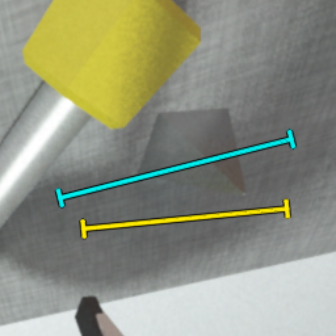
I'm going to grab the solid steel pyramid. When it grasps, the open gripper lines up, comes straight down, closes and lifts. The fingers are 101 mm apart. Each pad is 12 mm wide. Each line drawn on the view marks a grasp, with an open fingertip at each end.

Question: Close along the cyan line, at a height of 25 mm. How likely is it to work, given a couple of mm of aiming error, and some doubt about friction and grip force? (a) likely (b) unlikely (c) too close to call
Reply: a
